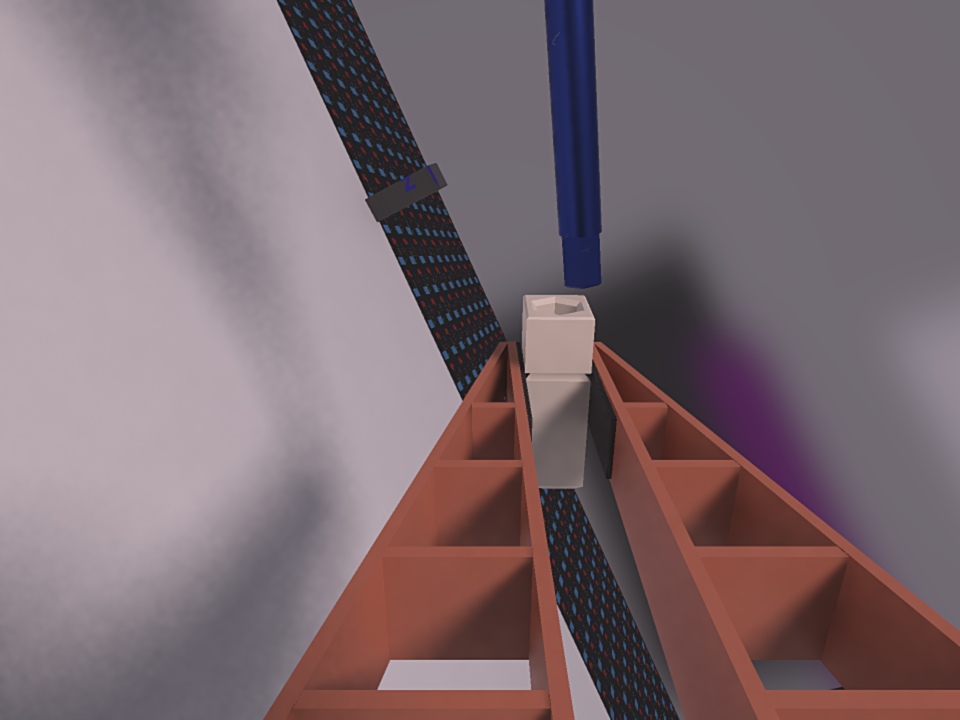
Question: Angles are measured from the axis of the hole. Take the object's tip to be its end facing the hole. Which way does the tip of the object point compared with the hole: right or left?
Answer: Right
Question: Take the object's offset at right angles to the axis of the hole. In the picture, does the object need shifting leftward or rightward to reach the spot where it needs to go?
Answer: It needs shifting leftward.
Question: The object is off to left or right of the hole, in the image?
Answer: Right
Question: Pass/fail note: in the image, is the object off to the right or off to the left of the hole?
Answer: Off to the right
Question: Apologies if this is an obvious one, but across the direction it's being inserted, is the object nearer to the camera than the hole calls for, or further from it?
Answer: further
